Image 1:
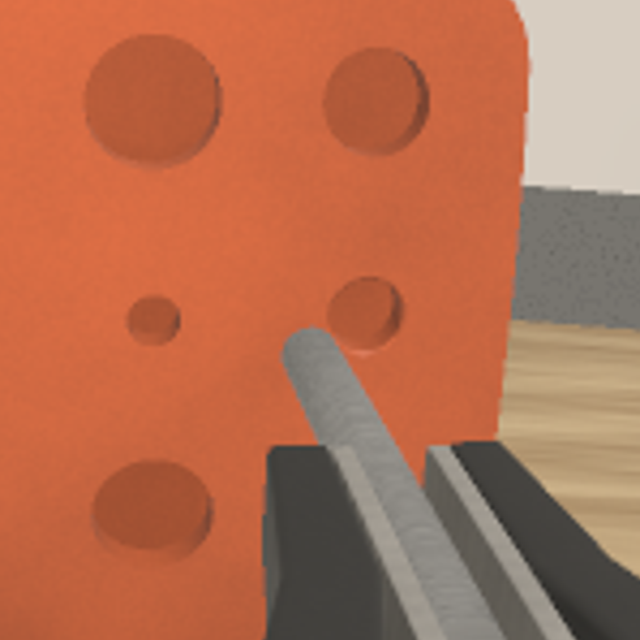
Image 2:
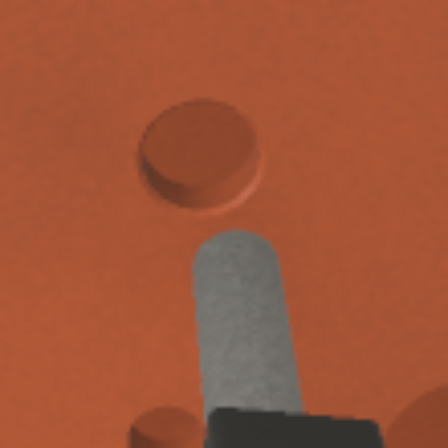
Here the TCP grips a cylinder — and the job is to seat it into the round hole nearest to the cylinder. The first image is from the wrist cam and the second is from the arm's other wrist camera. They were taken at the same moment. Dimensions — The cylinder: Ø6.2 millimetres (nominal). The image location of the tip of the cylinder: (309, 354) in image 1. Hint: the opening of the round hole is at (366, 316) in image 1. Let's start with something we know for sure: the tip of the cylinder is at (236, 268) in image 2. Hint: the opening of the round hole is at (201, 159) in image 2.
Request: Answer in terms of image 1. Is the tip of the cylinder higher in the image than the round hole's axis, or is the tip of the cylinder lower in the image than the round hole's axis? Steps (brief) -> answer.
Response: Leading end at (309, 354), round hole at (366, 316)
Gap along the axis ≈ 3.1 mm
Pushed straight in, it lands at (304, 344)
Its miss has a component of 27.8 px down in the image
Scale that way ≈ 8.64 px/mm
Offset = 27.8 / 8.64 = 3.2 mm
Final answer: lower
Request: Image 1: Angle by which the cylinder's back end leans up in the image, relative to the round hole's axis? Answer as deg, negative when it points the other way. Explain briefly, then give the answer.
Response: Leading end at (309, 354)
50 mm back along its center line: (435, 603)
If it were straight, that would be at (440, 610)
The difference has a component of 7.7 px up in the image
At about 12.16 px/mm, that's 7.7 / 12.16 = 0.6 mm
Its back end leans asin(0.6 / 50) = 1° that way, so its leading end points down in the image
Final answer: 1
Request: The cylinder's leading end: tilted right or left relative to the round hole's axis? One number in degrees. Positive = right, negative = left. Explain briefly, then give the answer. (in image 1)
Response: Leading end at (309, 354)
50 mm back along its center line: (435, 603)
If it were straight, that would be at (440, 610)
The difference has a component of 6.2 px left
At about 13.41 px/mm, that's 6.2 / 13.41 = 0.5 mm
Its back end leans asin(0.5 / 50) = 1° that way, so its leading end points right
Final answer: 1
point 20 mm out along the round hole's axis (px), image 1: (415, 386)
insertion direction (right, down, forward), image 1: [-0.01, -0.34, 0.94]
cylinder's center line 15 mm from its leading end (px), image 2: (250, 382)
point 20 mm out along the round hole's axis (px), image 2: (220, 299)
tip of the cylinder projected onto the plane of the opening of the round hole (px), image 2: (232, 248)
